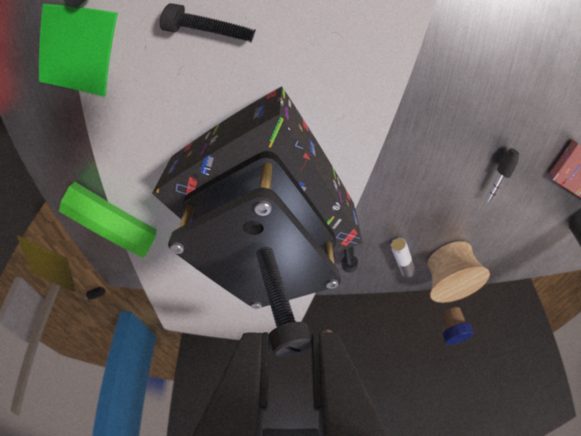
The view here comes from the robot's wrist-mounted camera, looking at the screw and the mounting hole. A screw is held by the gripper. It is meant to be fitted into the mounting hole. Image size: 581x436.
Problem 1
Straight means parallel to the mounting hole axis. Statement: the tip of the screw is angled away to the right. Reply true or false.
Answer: false
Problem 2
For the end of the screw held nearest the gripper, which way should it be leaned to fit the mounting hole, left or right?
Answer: left
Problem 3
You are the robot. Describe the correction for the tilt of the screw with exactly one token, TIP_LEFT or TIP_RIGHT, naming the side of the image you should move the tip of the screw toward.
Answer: TIP_RIGHT
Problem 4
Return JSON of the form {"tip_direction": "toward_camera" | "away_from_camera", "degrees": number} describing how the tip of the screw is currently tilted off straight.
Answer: {"tip_direction": "away_from_camera", "degrees": 2.9}
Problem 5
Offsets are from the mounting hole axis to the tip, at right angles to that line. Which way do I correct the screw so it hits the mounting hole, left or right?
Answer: left
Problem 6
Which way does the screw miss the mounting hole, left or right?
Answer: right
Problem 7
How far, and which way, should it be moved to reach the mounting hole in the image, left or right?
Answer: 6.0 mm left
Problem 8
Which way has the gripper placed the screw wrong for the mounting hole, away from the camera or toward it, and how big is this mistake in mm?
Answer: Away from the camera, 10.2 mm.
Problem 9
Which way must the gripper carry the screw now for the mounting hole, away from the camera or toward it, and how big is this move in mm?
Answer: Toward the camera, 10.2 mm.
